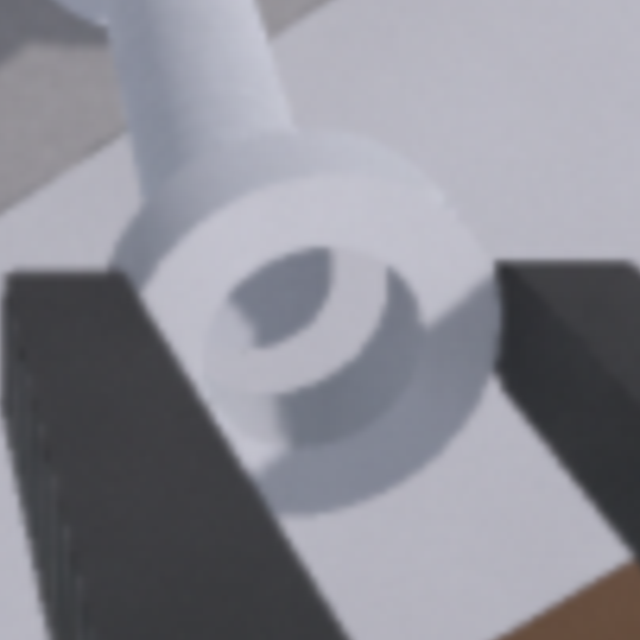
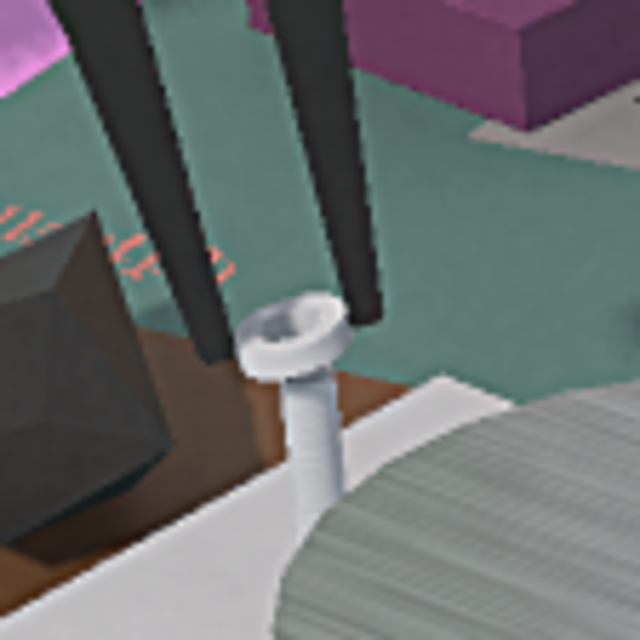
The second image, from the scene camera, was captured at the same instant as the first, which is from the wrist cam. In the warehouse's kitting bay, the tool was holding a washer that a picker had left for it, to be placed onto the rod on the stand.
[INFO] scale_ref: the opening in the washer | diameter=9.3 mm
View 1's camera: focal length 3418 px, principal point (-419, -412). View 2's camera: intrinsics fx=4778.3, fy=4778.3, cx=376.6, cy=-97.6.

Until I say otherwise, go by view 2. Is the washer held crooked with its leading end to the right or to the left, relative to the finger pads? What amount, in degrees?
Unclear from this view: somewhere between 4 degrees left and 39 degrees right. I'd look again from closer, or from another side.
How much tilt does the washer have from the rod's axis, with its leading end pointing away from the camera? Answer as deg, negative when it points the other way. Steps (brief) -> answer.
Leading end at (297, 350)
10 mm back along its center line: (276, 287)
If it were straight, that would be at (290, 285)
The difference has a component of 0.8 px further from the camera
At about 3.37 px/mm, that's 0.8 / 3.37 = 0.2 mm
Its rear end leans asin(0.2 / 10) = 1° that way, so its leading end points nearer to the camera
Answer: -1
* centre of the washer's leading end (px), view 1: (280, 295)
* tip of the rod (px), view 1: (245, 272)
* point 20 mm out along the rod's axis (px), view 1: (309, 525)
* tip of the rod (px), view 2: (306, 371)
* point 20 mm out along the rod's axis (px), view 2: (292, 241)
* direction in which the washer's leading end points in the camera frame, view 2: [0.28, 0.89, 0.36]
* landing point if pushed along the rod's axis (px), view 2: (300, 375)
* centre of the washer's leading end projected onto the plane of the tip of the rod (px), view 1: (268, 252)
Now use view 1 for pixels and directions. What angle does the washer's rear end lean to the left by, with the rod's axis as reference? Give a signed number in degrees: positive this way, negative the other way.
-10
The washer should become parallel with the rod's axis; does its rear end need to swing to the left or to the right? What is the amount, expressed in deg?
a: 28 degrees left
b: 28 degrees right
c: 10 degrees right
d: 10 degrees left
d
